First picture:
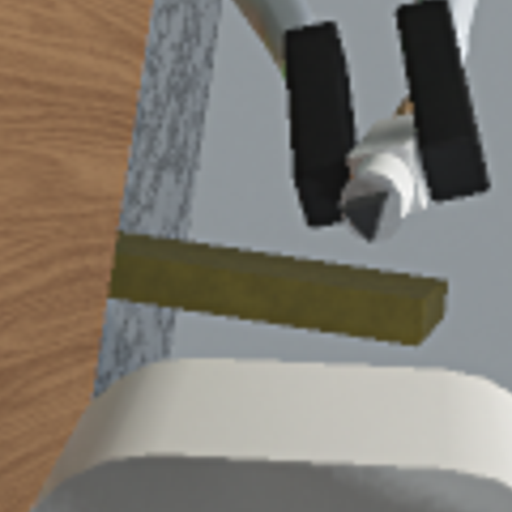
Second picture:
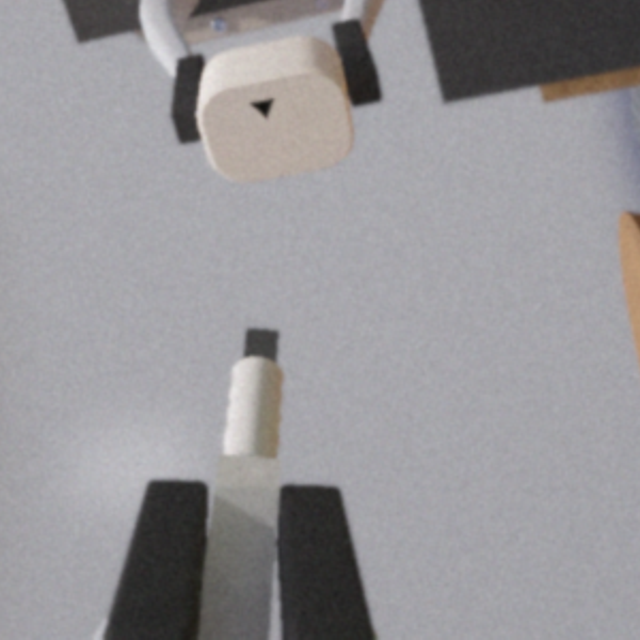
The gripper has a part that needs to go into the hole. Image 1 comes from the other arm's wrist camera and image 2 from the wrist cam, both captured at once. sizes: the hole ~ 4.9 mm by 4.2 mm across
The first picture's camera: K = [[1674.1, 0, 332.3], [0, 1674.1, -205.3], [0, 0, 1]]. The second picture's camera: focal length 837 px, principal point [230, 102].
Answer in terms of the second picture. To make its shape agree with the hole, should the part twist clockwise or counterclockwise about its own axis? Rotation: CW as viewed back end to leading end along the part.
counterclockwise
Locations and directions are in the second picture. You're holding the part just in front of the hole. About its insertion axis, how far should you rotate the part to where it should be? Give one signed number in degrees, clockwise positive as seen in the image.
-15°
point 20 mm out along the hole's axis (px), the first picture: [349, 361]
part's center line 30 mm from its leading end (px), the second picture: [241, 556]
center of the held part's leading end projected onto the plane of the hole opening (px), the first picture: [339, 468]
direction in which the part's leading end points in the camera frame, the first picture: [-0.12, -0.06, -0.99]
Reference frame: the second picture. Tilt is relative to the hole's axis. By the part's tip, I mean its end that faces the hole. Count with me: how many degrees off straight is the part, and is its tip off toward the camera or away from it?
4 degrees, toward the camera.
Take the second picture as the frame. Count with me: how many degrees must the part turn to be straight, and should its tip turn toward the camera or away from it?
4 degrees, away from the camera.
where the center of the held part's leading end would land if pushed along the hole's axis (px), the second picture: [263, 106]
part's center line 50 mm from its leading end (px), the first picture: [406, 145]
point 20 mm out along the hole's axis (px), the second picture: [263, 161]
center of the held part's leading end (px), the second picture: [262, 334]
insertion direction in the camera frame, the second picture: [0.04, -0.48, 0.88]
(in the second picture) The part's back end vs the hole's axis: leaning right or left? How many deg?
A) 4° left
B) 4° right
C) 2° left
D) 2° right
A
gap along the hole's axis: 62.8 mm
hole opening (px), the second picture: [263, 106]
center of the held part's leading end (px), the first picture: [364, 219]
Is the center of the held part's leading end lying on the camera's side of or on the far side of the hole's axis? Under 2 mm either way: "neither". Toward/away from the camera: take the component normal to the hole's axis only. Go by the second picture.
neither
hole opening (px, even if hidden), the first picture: [338, 468]
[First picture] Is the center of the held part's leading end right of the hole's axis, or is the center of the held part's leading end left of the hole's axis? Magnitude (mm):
right, 0.1 mm
